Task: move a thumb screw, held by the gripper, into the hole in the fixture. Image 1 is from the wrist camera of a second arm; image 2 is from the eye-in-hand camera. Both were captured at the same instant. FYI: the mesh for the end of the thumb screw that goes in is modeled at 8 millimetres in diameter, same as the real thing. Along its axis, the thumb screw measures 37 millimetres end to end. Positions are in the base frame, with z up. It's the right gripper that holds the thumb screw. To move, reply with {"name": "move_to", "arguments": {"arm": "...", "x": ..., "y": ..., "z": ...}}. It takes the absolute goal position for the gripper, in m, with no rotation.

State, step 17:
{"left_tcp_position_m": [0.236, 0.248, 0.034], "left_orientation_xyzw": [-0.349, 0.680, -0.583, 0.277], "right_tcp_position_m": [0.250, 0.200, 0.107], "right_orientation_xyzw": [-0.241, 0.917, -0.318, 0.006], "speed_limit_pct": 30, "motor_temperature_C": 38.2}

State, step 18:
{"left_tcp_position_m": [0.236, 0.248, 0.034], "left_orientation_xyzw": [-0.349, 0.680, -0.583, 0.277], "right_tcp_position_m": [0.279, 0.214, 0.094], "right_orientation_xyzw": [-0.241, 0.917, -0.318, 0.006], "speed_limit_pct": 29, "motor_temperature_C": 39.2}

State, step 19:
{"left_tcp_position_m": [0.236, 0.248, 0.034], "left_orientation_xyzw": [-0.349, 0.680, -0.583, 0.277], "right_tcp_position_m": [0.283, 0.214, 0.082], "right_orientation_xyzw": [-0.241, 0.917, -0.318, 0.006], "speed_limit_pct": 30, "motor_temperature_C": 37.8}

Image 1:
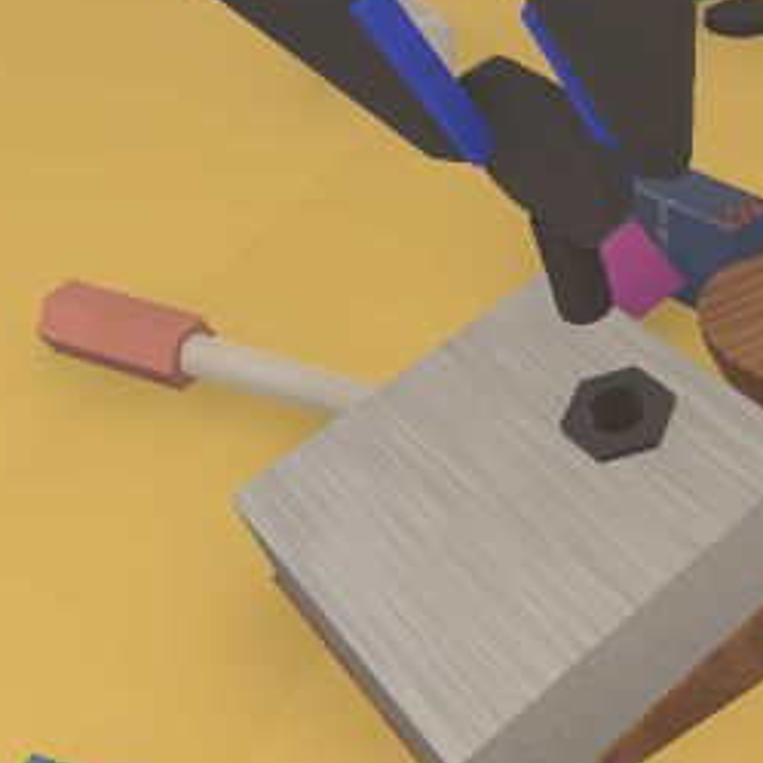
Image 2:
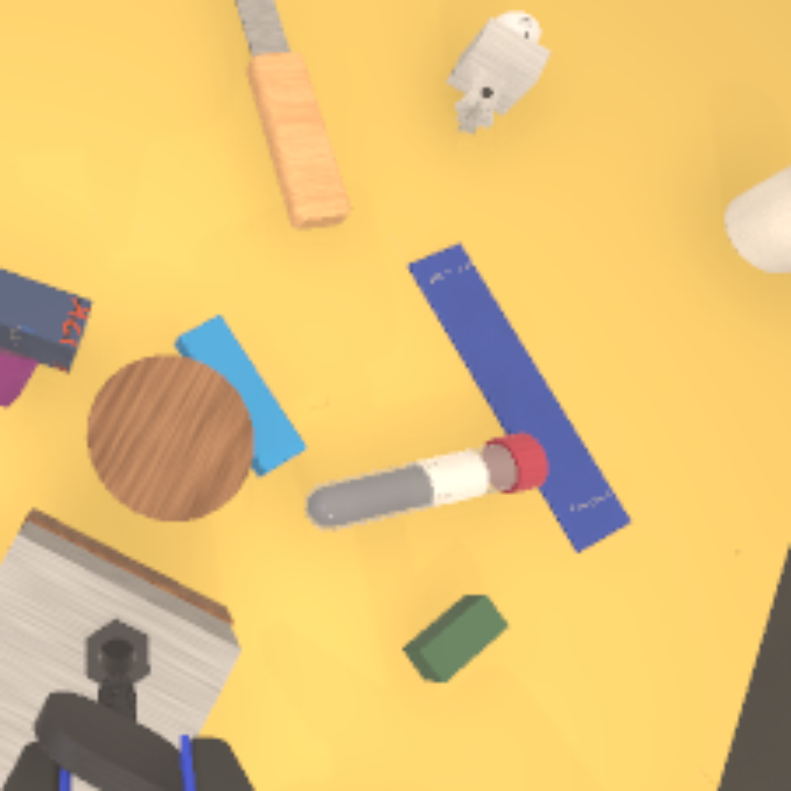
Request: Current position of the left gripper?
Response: [0.236, 0.248, 0.034]
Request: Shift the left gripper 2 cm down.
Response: {"name": "move_to", "arguments": {"arm": "left", "x": 0.236, "y": 0.248, "z": 0.014}}
